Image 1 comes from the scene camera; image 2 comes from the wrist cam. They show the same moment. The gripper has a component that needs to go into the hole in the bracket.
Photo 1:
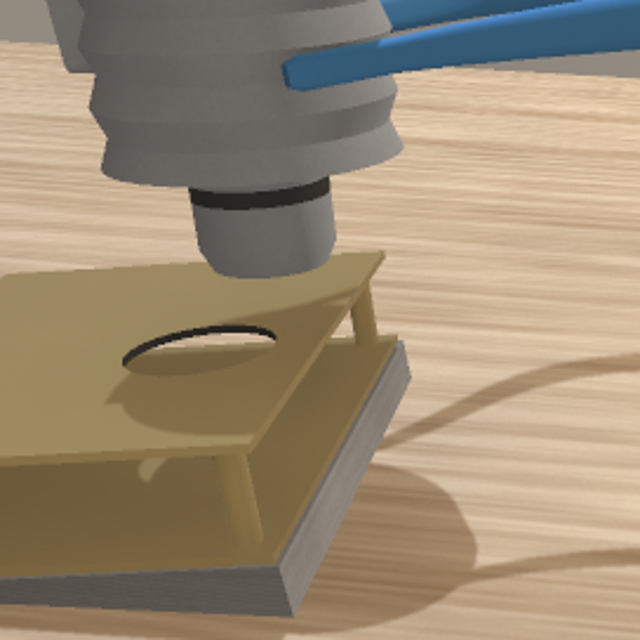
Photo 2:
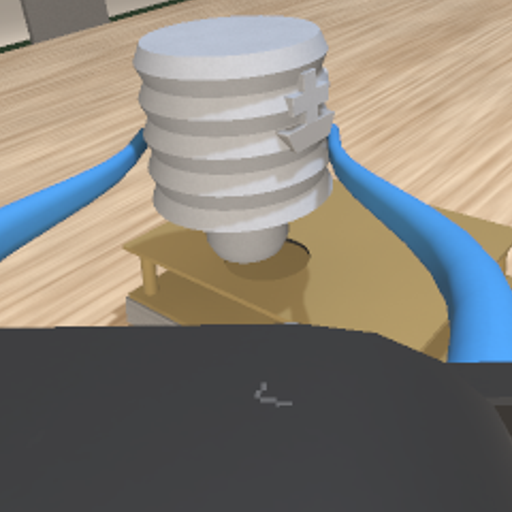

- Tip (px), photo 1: (271, 263)
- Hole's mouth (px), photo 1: (200, 349)
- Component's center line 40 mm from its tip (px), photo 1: (235, 18)
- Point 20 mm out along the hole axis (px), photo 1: (175, 236)
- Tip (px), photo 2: (248, 243)
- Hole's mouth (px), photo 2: (267, 257)
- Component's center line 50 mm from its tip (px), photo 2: (233, 77)
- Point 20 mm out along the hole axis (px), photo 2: (264, 199)
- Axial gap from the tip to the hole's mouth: 13.0 mm
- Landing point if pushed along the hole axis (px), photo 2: (251, 283)
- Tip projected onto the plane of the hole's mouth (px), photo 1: (285, 334)

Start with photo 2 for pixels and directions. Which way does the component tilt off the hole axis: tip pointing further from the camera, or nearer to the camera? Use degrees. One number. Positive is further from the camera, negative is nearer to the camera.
2.1

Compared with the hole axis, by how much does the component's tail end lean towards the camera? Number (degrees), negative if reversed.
2.1

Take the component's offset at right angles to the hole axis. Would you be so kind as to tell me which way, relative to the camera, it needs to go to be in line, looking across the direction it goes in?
Away from the camera

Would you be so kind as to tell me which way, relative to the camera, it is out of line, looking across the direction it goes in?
Toward the camera
